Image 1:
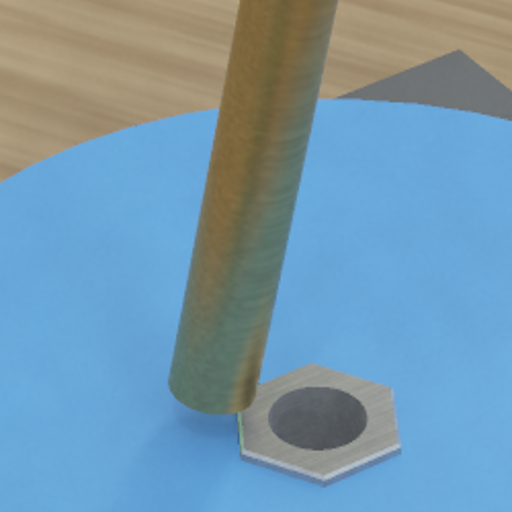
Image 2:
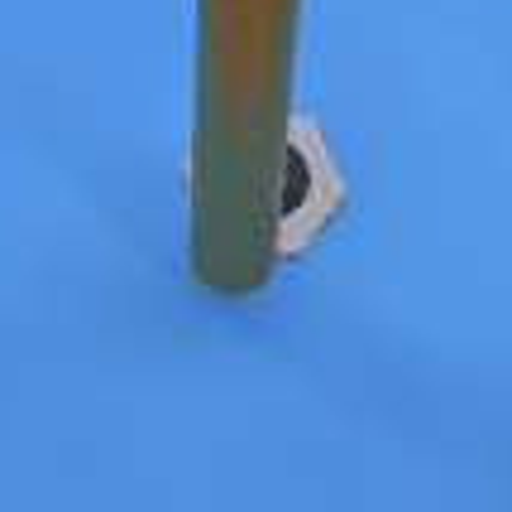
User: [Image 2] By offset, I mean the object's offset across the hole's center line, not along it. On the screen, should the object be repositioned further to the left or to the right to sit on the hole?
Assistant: It should be repositioned further to the right.

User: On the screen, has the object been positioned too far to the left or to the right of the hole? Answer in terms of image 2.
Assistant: It has been positioned too far to the left.

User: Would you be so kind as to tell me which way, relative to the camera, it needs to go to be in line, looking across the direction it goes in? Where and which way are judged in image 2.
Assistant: Away from the camera

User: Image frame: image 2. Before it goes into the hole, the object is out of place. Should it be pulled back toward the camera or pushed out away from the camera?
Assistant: Pushed out

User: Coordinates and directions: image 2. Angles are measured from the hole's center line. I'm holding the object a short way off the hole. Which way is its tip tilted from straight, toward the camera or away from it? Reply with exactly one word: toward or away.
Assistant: toward

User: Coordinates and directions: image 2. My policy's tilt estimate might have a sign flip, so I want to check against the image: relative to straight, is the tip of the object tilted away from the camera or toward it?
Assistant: The tip is tilted toward the camera.

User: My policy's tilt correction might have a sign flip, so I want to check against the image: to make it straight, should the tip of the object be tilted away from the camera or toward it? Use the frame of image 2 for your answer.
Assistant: The tip should be tilted away from the camera.
